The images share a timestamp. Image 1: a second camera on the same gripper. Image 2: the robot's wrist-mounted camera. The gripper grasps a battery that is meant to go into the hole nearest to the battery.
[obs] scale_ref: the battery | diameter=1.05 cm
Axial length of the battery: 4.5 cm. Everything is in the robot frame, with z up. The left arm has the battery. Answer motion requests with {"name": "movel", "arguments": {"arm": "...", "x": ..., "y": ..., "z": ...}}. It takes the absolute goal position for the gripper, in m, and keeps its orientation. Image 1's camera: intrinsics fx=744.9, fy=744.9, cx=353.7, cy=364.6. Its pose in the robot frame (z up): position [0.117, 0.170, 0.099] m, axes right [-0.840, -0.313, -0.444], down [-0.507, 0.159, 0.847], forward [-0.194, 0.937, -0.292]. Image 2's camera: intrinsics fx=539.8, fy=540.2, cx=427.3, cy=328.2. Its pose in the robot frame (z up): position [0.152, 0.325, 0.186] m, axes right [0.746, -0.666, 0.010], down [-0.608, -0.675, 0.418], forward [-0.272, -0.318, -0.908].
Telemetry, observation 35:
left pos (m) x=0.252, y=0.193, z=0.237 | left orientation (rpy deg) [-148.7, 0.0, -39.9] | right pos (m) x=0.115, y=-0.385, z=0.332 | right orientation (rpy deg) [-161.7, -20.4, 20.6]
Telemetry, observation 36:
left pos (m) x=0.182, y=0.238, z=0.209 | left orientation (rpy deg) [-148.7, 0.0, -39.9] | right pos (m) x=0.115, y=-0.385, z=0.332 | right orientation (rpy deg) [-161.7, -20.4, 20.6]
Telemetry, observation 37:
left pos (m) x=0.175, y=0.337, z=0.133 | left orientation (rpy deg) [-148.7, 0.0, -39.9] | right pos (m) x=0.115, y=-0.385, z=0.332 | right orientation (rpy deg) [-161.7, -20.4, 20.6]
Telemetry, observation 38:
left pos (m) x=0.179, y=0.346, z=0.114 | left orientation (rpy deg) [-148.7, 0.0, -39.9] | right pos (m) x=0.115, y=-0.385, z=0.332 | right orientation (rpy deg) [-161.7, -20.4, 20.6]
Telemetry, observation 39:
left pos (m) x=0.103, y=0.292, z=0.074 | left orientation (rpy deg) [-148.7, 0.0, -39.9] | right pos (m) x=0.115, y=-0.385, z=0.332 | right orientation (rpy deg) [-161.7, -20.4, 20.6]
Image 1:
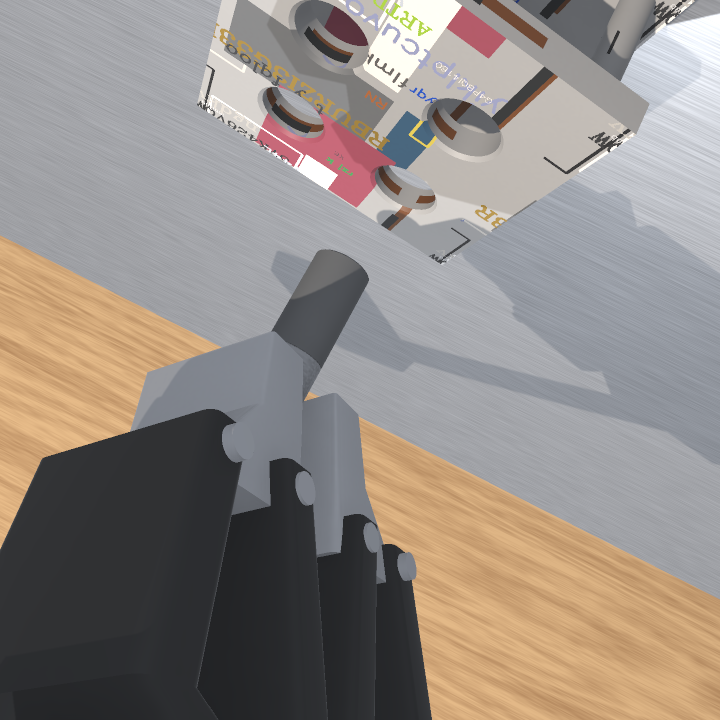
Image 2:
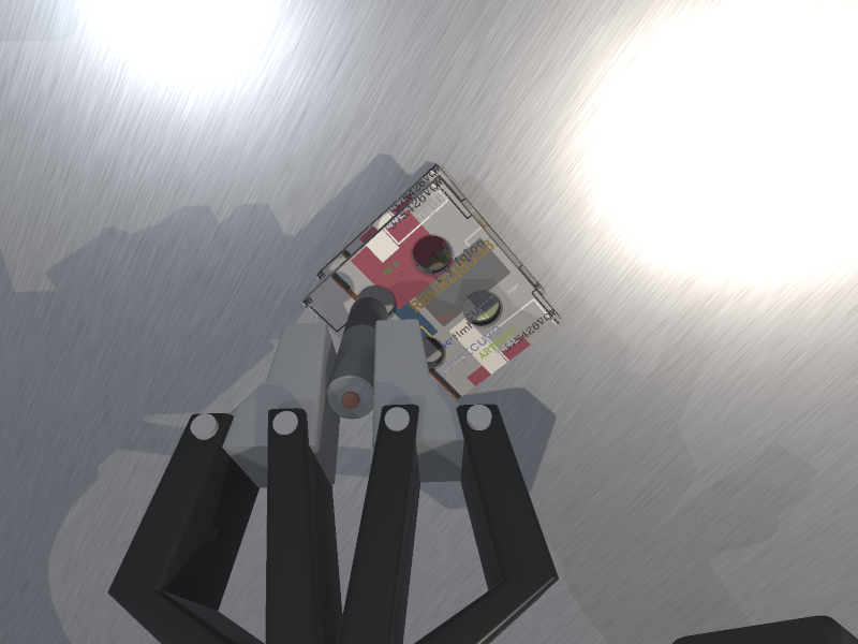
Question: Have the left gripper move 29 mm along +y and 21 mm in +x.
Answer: {"name": "movel", "arguments": {"arm": "left", "x": 0.124, "y": 0.321, "z": 0.074}}

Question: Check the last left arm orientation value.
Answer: [-148.7, 0.0, -39.9]
